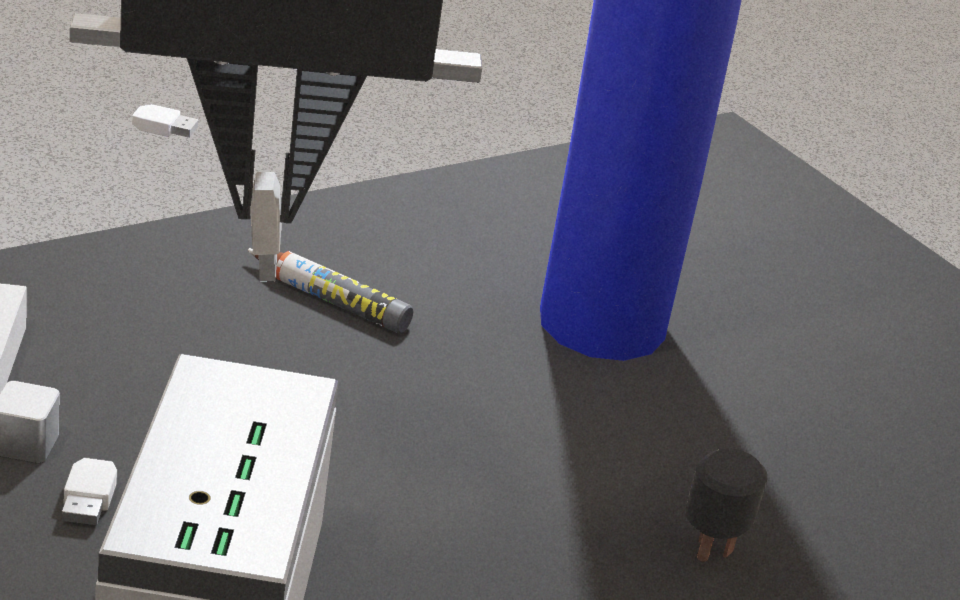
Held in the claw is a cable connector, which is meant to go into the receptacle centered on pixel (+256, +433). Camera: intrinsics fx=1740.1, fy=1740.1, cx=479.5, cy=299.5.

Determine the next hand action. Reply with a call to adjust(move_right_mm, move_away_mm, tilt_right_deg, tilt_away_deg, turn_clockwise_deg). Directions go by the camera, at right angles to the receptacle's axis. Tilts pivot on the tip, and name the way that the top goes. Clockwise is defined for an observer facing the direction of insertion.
adjust(1.2, 17.2, 7, -1, 8)
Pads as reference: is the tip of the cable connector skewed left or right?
right
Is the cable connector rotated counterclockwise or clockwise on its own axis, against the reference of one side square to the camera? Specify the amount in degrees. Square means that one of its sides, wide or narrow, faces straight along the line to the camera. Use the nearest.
clockwise, 4°
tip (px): (268, 270)
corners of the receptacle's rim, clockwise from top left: (252, 420), (267, 423), (260, 446), (245, 443)
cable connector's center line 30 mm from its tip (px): (265, 193)
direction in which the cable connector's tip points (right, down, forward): [-0.03, 0.84, 0.53]
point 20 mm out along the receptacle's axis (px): (260, 390)
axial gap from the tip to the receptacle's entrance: 83.4 mm
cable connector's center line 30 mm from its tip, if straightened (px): (275, 194)
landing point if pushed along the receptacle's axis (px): (250, 461)
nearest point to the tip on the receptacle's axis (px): (274, 244)
